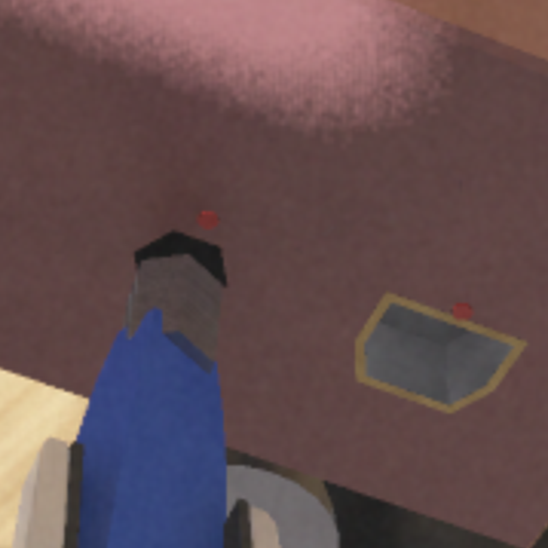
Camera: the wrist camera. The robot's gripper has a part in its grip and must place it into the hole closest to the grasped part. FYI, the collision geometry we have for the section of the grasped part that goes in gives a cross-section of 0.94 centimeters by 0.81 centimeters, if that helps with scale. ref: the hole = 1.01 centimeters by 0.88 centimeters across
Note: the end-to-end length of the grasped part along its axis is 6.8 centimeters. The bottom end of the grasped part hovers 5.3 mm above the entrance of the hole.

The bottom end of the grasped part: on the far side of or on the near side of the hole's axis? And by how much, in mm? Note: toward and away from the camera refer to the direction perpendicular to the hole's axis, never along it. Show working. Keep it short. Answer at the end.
Leading end at (175, 288), hole at (180, 269)
Gap along the axis ≈ 5.3 mm
Pushed straight in, it lands at (179, 251)
Its miss has a component of 17.3 px to the near side
Scale that way ≈ 7.65 px/mm
Offset = 17.3 / 7.65 = 2.3 mm
Final answer: Near side, 2.3 mm
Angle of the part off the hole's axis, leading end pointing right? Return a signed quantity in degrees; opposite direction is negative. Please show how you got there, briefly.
Leading end at (175, 288)
30 mm back along its center line: (141, 530)
If it were straight, that would be at (149, 545)
The difference has a component of 9.3 px left
At about 12.41 px/mm, that's 9.3 / 12.41 = 0.7 mm
Its tail end leans asin(0.7 / 30) = 1° that way, so its leading end points right
Final answer: 1
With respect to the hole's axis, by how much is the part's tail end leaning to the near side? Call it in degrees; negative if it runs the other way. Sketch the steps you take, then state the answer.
If it were straight, the part would be seen about 43° from end-on
It's seen about 40° from end-on
Its tail end leans 43 - 40 = 3° to the near side, so its leading end points to the far side
Final answer: 3
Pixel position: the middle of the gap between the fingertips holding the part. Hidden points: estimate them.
(150, 492)
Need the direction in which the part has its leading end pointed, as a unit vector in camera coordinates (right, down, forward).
[0.10, -0.46, 0.88]
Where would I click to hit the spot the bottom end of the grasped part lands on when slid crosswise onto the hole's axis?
(176, 306)
